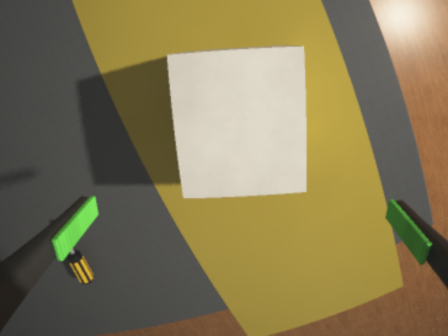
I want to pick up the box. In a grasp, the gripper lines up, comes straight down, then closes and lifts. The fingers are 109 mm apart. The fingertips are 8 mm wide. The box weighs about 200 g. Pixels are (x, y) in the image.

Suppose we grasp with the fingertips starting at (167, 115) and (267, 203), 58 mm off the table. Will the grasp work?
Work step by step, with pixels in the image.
Way in: clear.
The fingers overlap it by 23 mm from their tips.
They meet a corner or a slope.
That's too steep for friction to hold.
Answer: No
